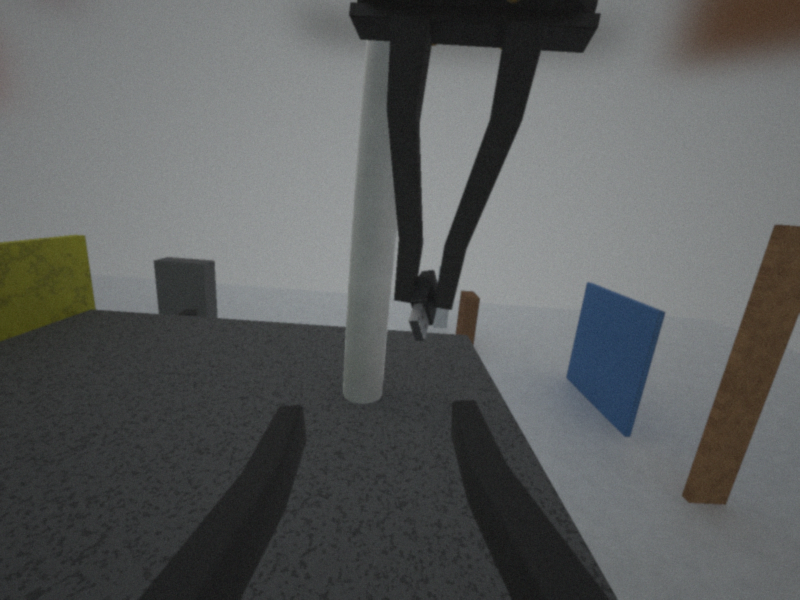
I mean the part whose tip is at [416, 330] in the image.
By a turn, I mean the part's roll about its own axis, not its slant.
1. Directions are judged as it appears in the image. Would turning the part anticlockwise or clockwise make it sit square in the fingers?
Clockwise
